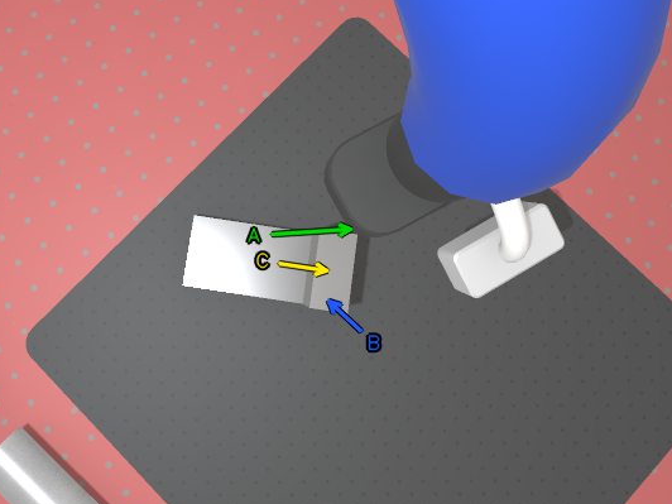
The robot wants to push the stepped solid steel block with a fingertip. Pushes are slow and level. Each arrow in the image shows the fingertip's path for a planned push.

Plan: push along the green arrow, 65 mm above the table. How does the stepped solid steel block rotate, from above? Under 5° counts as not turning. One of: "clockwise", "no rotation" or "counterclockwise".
clockwise
